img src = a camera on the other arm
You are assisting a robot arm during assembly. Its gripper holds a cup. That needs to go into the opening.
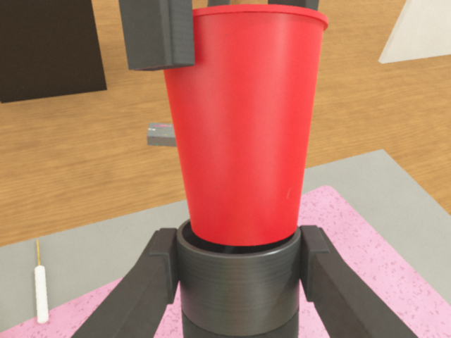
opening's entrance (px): x=238, y=228
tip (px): x=244, y=223
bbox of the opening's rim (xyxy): [181, 209, 295, 254]
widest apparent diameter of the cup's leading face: 105 px
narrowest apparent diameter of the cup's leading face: 39 px
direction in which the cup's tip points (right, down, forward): [0.03, 0.98, 0.20]
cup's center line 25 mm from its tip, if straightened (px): x=243, y=169
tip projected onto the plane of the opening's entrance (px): x=244, y=230
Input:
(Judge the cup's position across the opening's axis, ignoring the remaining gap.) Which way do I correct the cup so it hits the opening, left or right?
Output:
left
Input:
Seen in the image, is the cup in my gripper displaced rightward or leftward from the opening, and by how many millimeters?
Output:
Rightward, 3 mm
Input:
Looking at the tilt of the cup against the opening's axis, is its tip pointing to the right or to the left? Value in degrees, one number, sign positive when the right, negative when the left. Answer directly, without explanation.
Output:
0
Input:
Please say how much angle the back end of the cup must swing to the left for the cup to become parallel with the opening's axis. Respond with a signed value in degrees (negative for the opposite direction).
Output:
0
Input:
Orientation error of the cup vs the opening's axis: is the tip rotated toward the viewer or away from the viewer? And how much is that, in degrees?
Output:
1 degree toward
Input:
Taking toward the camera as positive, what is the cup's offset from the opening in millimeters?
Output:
3 mm
